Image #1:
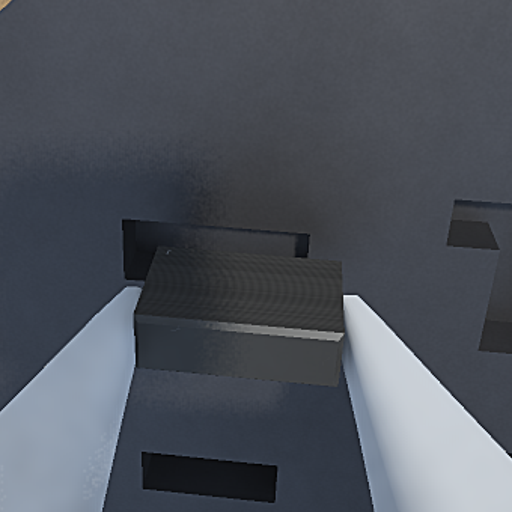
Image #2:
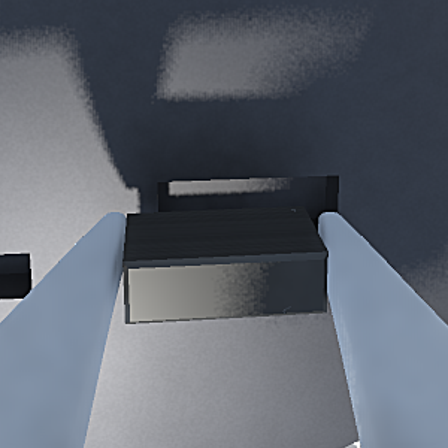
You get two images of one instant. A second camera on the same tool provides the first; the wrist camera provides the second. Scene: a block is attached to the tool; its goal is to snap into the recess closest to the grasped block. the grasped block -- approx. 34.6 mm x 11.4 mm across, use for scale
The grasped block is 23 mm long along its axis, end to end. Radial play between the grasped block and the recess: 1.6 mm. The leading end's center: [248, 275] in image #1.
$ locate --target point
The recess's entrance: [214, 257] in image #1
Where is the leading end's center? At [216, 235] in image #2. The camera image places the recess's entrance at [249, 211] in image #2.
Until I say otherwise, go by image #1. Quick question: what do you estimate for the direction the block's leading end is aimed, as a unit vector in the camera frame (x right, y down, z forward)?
[0.10, -0.44, 0.89]

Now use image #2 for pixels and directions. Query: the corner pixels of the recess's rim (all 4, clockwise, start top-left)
[157, 182], [339, 175], [336, 239], [159, 247]

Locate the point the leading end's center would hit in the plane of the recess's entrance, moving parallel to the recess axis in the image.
[213, 219]

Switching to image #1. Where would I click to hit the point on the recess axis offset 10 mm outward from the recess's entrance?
[207, 285]

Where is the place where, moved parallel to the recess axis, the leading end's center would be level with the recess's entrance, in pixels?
[251, 254]

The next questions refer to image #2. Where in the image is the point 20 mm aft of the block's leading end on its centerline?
[226, 283]

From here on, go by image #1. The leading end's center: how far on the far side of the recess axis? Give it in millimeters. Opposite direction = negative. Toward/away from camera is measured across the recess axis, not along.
-2.4

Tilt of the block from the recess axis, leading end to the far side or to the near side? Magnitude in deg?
near side, 2 degrees

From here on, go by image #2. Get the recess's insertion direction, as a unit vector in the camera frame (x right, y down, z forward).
[-0.09, -0.24, 0.97]

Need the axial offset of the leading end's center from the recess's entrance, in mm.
7.6 mm

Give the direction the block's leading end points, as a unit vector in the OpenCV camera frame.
[-0.09, -0.22, 0.97]

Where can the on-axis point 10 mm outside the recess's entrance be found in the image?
[255, 232]

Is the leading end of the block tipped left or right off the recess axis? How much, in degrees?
0 degrees
